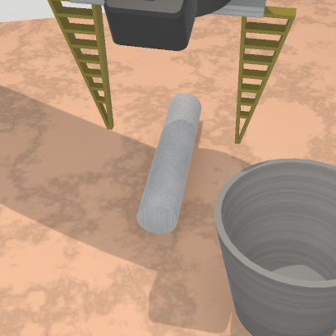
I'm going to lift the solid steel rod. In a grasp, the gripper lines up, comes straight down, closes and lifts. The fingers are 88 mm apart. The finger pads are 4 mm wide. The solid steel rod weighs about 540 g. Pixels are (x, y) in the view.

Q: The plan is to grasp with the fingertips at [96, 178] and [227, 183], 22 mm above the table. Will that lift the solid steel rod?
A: No.
